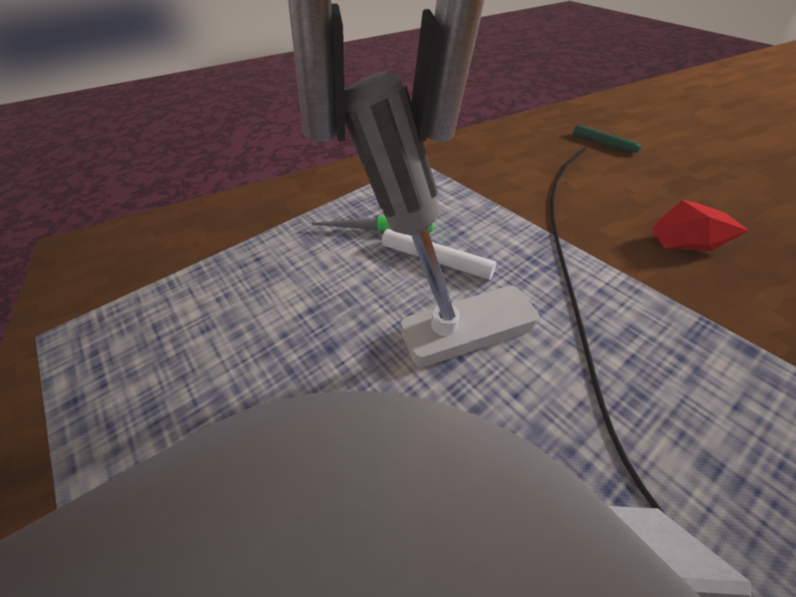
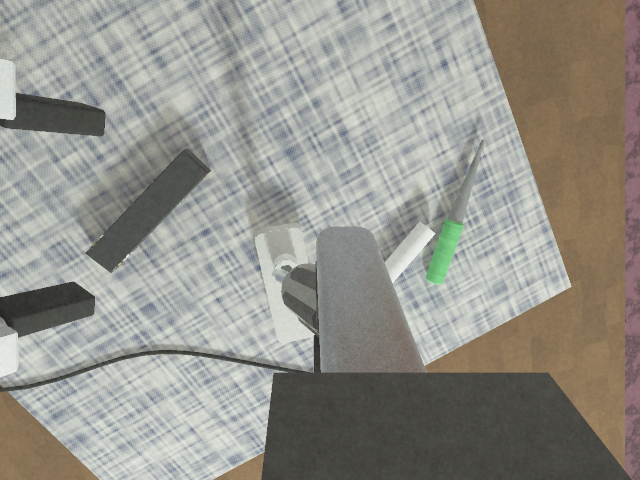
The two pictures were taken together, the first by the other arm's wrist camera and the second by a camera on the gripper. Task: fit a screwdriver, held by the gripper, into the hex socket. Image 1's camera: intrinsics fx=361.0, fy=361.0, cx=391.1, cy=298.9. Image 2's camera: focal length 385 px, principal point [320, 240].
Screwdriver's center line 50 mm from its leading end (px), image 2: [306, 289]
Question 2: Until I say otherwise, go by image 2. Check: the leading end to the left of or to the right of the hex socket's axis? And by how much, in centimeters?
Left, 0.4 cm
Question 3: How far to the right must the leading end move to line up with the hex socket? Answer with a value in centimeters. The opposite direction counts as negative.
0.4
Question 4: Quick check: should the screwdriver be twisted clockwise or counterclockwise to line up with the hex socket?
counterclockwise
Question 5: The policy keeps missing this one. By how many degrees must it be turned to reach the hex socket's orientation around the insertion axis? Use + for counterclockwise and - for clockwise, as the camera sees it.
10°
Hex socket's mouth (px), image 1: [445, 313]
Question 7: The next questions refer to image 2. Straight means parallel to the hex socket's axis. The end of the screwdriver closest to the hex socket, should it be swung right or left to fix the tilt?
It should be swung right.
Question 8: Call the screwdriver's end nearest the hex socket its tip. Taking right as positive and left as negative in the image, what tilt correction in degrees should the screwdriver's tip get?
12°
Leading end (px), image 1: [449, 316]
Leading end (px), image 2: [277, 274]
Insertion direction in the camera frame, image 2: [-0.12, -0.30, 0.95]
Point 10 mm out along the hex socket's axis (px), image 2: [287, 279]
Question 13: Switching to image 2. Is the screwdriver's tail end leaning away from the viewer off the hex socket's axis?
No
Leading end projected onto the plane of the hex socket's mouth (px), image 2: [277, 272]
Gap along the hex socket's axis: 0.3 cm
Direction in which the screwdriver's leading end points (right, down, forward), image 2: [-0.31, -0.02, 0.95]
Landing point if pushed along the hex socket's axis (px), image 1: [448, 320]
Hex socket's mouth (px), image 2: [286, 271]
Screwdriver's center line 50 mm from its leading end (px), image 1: [415, 221]
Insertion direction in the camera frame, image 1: [0.05, 0.66, 0.75]
